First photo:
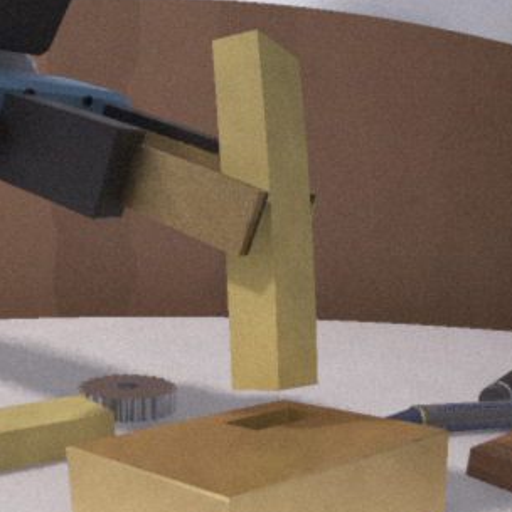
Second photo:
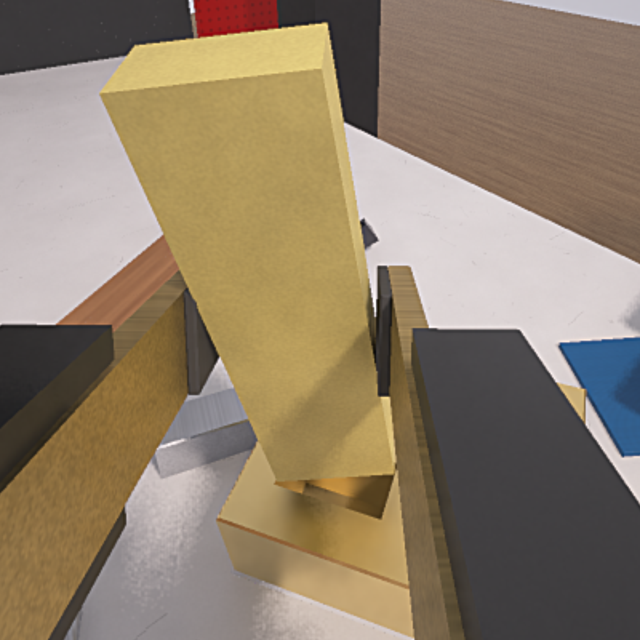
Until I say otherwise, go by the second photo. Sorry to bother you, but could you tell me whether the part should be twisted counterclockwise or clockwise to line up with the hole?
Clockwise
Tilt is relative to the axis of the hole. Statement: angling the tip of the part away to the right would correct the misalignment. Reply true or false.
false
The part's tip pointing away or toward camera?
away
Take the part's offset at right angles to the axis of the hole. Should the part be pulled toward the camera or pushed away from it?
pulled
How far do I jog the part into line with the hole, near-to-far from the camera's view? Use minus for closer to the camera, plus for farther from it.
-1 mm
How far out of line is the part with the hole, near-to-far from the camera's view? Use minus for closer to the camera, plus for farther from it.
+1 mm
